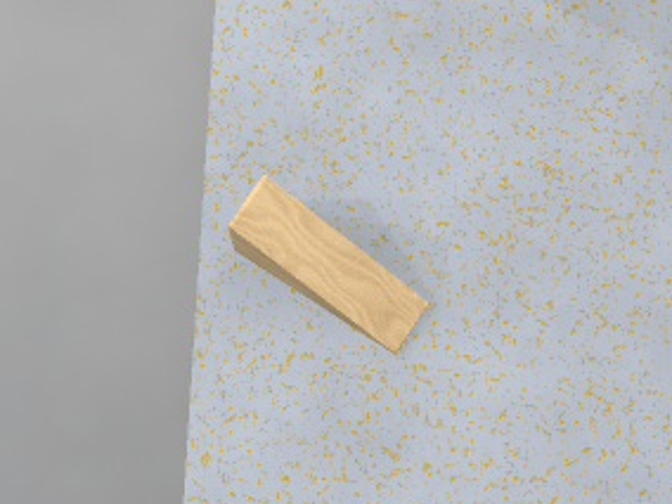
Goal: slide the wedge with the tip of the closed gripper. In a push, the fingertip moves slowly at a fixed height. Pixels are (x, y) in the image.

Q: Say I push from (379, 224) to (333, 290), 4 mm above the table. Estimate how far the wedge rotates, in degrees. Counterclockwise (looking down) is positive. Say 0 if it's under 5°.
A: -36
